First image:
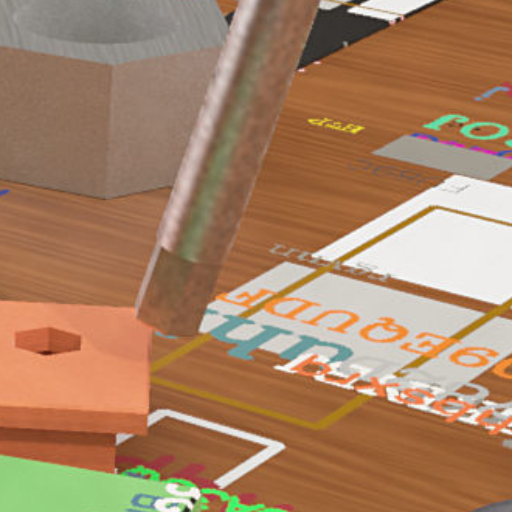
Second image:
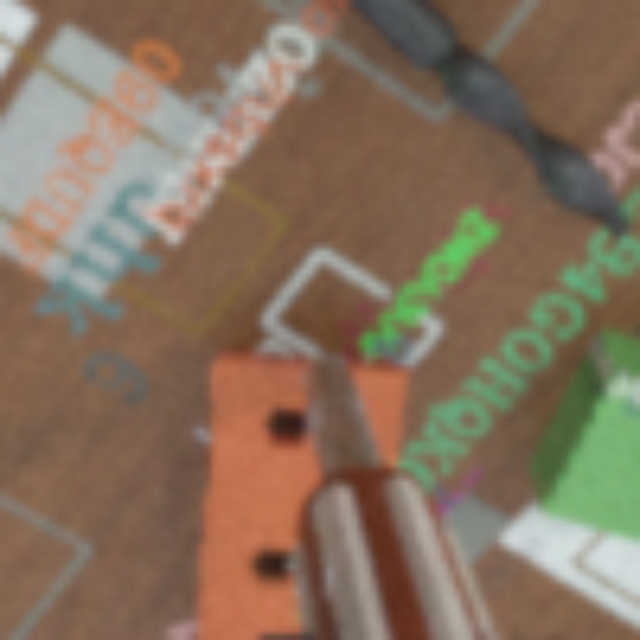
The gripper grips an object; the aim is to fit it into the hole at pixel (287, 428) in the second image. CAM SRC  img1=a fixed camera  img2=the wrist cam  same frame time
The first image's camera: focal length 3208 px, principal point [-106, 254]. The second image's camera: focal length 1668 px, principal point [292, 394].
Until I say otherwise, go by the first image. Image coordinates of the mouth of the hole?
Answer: [47, 341]

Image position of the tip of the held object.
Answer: [164, 323]

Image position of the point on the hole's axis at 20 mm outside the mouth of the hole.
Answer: [54, 182]

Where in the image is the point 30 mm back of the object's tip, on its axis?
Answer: [247, 91]

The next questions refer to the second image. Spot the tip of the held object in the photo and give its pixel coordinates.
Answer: [326, 376]

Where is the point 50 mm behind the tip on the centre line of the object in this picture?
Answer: [353, 477]

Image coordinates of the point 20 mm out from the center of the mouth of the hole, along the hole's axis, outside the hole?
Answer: [288, 496]

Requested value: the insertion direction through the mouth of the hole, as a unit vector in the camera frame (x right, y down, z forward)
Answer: [-0.01, -0.52, 0.86]

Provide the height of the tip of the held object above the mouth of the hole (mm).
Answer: 5.2 mm

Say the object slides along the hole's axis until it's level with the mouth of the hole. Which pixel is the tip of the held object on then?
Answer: [325, 360]

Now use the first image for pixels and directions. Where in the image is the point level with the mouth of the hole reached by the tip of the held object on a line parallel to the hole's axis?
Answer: [162, 364]

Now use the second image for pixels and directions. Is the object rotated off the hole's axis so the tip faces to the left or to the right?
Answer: Left

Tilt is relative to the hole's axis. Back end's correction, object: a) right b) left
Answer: b

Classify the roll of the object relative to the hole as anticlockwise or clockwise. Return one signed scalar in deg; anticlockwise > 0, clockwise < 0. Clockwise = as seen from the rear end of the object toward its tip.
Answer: 3

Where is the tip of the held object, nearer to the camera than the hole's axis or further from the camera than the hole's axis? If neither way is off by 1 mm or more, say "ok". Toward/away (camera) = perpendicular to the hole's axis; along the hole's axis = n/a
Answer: Nearer

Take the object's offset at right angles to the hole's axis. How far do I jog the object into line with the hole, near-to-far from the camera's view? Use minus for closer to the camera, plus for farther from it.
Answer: +13.0 mm

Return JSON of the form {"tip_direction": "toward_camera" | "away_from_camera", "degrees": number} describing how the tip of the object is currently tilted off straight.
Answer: {"tip_direction": "away_from_camera", "degrees": 15}

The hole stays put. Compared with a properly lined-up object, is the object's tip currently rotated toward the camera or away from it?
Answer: The tip is rotated 15° away from the camera.
